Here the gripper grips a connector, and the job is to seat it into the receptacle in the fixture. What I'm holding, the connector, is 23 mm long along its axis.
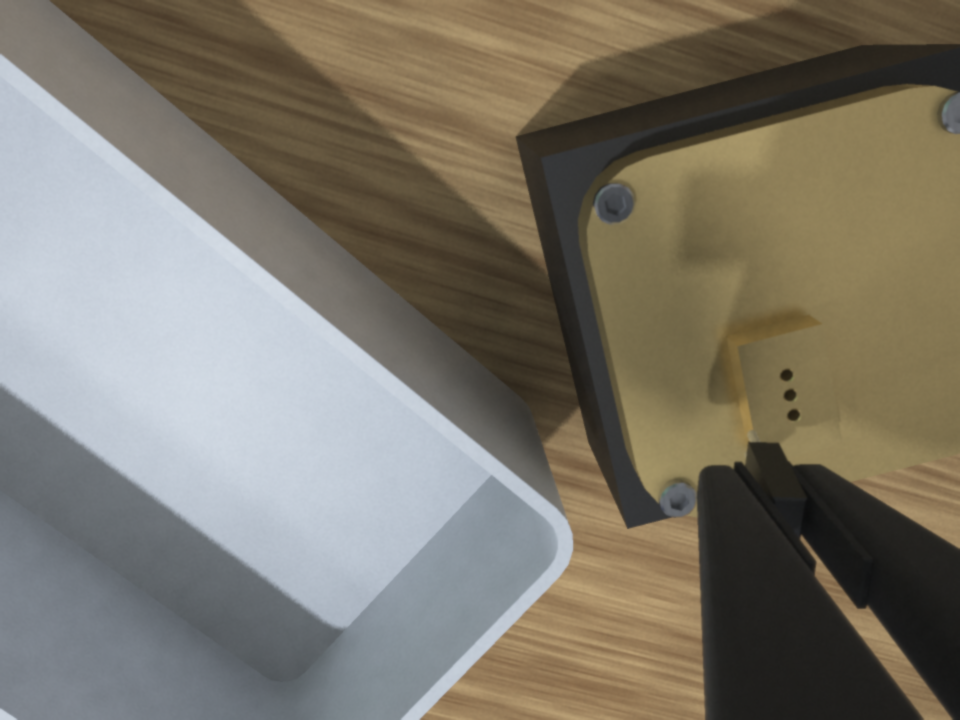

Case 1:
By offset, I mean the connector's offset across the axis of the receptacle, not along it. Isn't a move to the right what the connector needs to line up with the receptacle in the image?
Yes

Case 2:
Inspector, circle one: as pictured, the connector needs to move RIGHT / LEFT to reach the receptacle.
Right

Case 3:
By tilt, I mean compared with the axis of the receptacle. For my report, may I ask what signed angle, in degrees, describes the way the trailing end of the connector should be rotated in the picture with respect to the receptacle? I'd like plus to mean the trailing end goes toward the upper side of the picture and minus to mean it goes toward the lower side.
+6°

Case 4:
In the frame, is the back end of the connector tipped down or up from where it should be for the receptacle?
down

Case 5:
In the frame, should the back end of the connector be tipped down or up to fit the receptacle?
up

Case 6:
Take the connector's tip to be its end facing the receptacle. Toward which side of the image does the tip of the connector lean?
Right

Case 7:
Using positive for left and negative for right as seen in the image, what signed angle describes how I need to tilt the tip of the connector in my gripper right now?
5°

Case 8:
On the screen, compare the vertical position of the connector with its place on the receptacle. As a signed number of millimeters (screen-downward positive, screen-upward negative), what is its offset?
+7 mm

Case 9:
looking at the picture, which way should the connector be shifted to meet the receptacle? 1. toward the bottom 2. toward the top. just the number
2

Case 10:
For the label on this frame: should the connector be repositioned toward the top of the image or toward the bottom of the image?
Top

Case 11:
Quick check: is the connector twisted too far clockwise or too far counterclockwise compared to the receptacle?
clockwise

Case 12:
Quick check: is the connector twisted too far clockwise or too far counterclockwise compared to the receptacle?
clockwise
